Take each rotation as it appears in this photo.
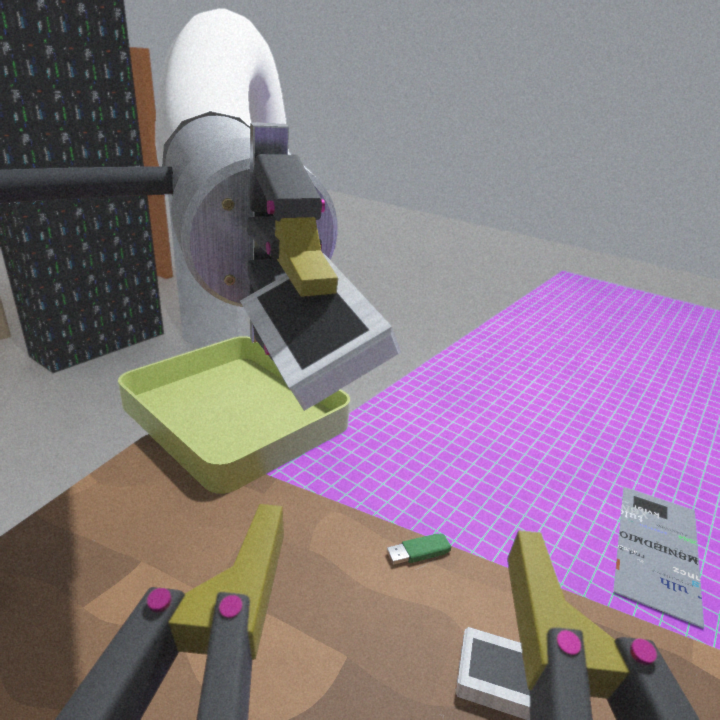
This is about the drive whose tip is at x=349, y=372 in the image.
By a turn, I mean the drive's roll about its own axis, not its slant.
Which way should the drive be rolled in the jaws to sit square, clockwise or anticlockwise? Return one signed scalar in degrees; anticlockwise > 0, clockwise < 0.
-26.9
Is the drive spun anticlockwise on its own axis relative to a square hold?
Yes
